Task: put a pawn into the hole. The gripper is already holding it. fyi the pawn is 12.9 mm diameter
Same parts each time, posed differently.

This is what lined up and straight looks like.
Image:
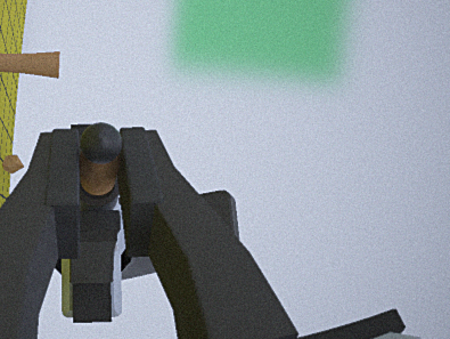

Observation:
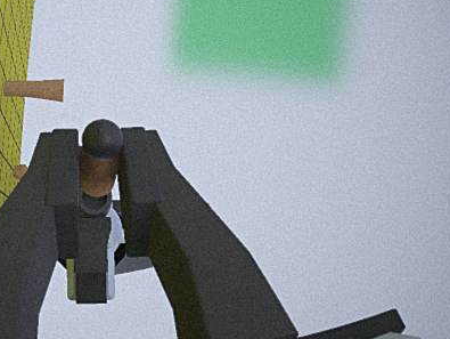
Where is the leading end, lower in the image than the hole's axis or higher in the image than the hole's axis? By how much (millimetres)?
9 mm lower
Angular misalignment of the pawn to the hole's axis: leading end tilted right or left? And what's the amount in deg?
1° left
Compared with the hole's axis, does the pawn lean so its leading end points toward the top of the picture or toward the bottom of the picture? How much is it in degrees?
3° down
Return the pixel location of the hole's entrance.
(94, 197)
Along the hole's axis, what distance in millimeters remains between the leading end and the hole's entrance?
Can't tell exactly from nearly end-on: about 51 to 73 mm. A look from the side would help.

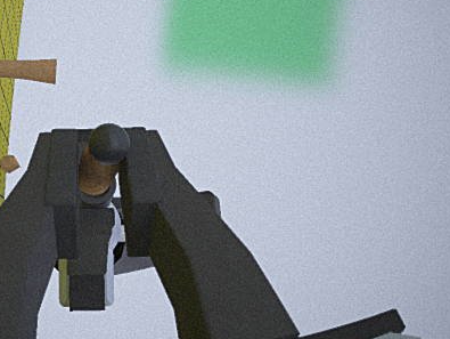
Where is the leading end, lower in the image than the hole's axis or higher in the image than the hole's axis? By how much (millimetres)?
5 mm lower
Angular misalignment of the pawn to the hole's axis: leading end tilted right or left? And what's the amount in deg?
4° left
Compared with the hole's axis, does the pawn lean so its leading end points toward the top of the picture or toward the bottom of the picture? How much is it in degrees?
0°
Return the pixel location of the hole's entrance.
(95, 183)
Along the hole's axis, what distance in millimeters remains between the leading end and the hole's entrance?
Can't tell exactly from nearly end-on: about 14 to 32 mm. A look from the side would help.

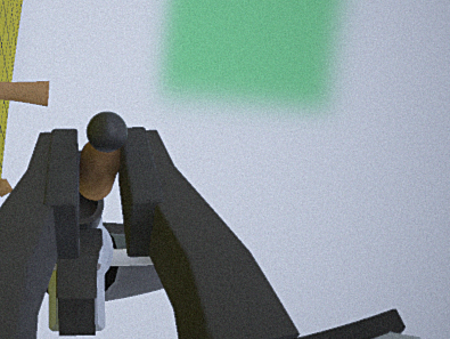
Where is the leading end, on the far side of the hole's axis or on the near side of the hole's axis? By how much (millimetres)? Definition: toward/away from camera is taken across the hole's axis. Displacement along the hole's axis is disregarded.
1 mm to the far side
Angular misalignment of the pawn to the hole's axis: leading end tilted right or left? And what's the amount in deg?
2° left
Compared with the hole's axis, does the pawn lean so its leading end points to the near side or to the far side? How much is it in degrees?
5° to the near side
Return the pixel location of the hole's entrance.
(81, 203)
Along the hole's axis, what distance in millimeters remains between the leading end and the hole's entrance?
25 mm

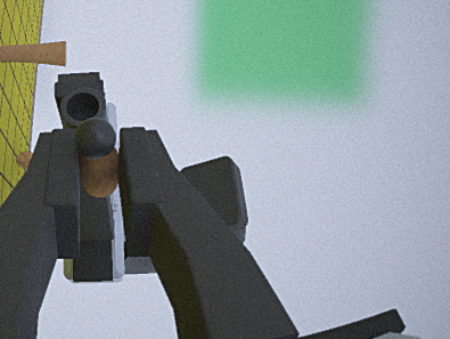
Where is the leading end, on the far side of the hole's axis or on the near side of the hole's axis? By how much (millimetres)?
33 mm to the near side
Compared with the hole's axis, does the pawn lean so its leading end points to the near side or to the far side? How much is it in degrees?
1° to the far side
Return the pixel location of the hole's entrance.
(82, 106)
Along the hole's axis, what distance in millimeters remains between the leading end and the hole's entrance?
1 mm

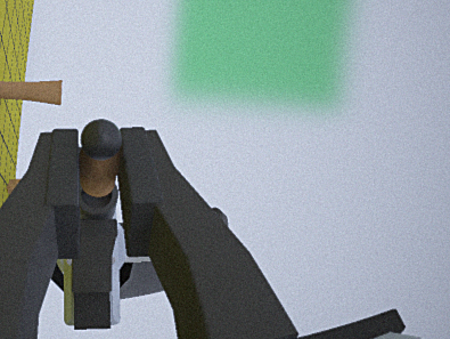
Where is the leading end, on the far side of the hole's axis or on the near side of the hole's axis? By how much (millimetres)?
3 mm to the near side
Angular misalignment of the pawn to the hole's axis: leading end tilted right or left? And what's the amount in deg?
0°
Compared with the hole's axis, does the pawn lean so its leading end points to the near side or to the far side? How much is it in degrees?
2° to the far side
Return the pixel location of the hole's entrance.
(96, 193)
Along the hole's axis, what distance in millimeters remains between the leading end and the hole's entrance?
26 mm

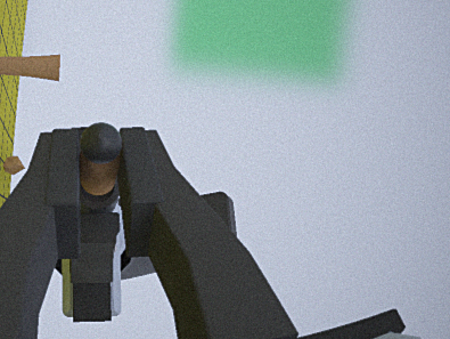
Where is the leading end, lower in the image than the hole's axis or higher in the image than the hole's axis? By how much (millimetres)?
0 mm
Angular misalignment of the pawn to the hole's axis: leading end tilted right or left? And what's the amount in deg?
0°
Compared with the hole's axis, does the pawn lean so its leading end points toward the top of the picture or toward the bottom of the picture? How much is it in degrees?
0°
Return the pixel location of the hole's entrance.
(97, 185)
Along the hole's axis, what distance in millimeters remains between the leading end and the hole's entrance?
Can't tell exactly from nearly end-on: about 0 to 16 mm. A look from the side would help.

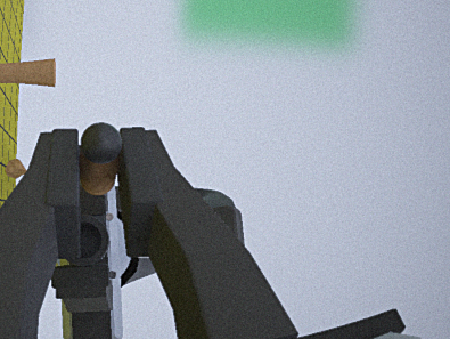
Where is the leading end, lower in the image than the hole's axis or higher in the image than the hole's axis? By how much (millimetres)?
22 mm higher
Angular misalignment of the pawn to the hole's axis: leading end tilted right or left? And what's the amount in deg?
3° left
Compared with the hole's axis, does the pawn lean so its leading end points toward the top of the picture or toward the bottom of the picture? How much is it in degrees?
4° down
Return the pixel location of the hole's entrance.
(83, 240)
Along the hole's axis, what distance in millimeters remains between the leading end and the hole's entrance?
Can't tell exactly from nearly end-on: about 0 to 7 mm. A look from the side would help.
